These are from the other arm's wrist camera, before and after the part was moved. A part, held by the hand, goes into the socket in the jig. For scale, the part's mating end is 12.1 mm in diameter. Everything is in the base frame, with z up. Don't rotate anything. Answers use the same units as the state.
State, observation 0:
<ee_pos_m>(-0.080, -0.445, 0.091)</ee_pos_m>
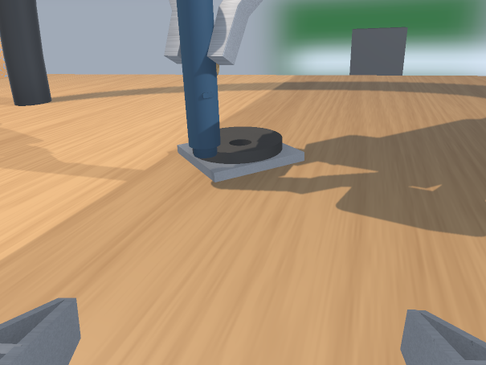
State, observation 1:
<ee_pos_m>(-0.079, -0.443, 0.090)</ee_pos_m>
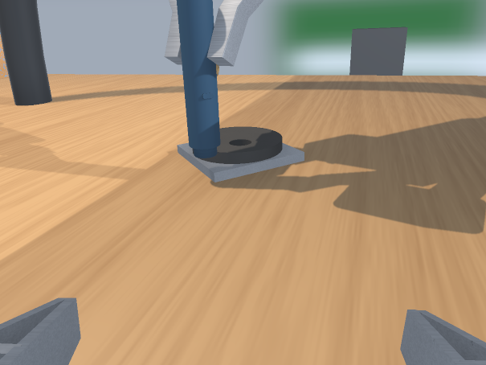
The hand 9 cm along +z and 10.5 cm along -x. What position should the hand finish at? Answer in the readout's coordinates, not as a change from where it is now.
(-0.184, -0.443, 0.180)
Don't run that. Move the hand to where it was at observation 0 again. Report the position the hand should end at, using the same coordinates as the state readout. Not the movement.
(-0.080, -0.445, 0.091)
